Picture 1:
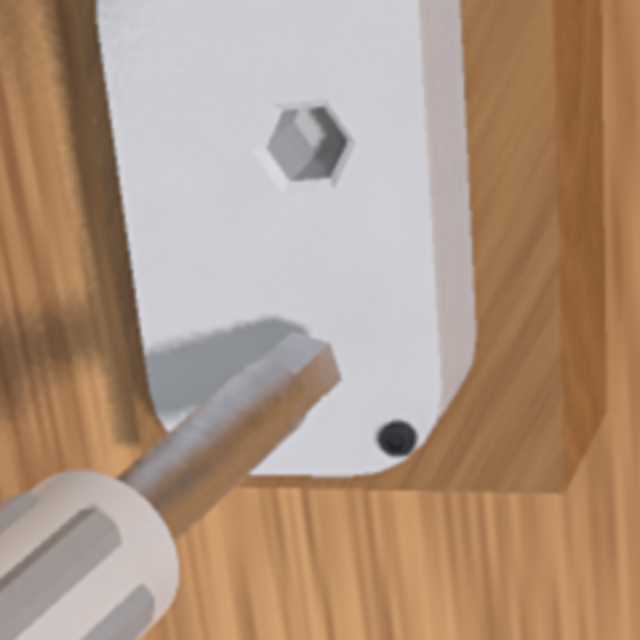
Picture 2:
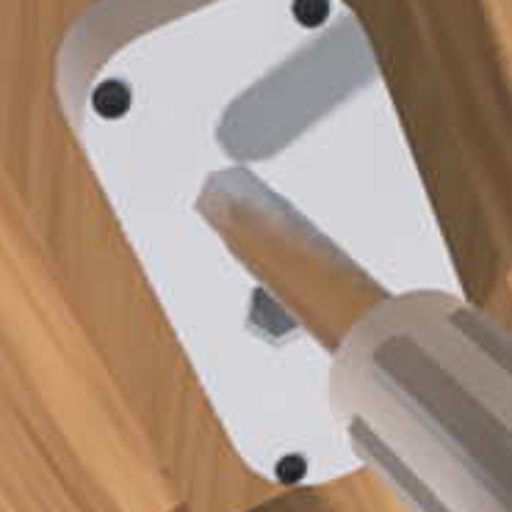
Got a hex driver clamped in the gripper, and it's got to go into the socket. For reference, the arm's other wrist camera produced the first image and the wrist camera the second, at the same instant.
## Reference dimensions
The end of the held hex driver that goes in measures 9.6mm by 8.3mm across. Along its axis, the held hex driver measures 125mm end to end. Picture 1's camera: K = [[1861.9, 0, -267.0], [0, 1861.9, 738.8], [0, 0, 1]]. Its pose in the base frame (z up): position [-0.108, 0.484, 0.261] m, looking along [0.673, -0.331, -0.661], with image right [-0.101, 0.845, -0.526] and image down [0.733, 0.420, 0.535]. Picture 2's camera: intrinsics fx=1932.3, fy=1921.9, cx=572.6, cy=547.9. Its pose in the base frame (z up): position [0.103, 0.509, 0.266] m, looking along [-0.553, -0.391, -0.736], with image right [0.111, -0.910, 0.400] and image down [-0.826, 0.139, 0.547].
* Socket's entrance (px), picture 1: [303, 147]
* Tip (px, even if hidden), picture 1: [307, 366]
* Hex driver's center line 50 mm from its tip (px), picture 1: [97, 552]
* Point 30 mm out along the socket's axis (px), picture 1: [213, 237]
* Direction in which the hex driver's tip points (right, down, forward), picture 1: [0.62, -0.51, 0.59]
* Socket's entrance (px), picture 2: [284, 308]
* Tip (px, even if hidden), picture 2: [228, 197]
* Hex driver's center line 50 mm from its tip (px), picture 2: [410, 372]
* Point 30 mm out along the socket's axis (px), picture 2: [355, 419]
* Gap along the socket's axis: 9.5 mm
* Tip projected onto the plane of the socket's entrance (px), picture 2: [208, 166]
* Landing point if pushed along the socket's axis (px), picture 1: [331, 335]

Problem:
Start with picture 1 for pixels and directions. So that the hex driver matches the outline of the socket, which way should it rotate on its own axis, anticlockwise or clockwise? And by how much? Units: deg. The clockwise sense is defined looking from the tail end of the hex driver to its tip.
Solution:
Anticlockwise, 17°

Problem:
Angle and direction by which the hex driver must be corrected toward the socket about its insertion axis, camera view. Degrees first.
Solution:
17° counterclockwise

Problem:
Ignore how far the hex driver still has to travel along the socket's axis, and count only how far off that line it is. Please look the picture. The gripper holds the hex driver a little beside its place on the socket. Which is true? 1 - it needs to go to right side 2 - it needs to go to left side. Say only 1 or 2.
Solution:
2

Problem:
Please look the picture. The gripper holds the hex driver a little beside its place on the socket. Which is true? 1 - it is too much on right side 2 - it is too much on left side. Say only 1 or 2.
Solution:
1

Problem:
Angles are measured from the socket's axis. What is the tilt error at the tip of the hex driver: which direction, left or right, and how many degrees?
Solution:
Right, 7°

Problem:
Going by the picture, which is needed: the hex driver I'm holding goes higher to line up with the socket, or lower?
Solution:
higher

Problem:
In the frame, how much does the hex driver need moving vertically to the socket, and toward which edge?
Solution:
22.3 mm, toward the top edge

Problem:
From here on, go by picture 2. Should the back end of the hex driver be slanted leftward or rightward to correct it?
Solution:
It should be slanted leftward.

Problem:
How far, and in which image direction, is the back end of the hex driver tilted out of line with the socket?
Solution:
7° to the right
